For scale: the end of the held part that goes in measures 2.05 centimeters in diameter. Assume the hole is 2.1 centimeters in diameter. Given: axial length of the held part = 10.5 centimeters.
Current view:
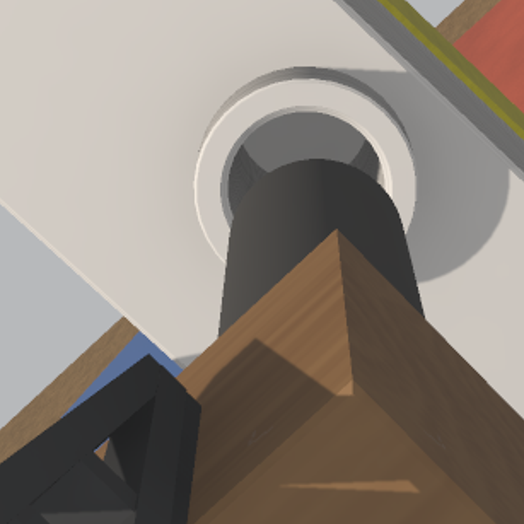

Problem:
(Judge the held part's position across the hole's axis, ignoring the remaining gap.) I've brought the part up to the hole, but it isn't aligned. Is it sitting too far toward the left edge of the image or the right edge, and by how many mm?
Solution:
The right edge, 0.9 mm
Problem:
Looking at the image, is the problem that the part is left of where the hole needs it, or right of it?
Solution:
It's right of it.
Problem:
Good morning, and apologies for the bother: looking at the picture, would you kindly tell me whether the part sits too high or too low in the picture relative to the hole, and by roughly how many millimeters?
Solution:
Too high, by 0.9 mm
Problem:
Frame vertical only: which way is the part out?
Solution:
Toward the top
